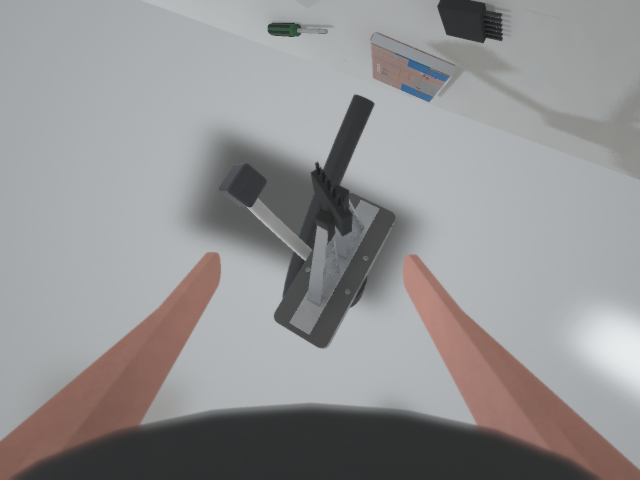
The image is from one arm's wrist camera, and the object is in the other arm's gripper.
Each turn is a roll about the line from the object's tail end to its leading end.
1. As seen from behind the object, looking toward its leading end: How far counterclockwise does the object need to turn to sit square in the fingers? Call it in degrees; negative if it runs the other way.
-30
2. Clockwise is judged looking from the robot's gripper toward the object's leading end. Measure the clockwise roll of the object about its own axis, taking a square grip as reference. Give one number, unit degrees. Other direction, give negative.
-30
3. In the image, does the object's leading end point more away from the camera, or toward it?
toward
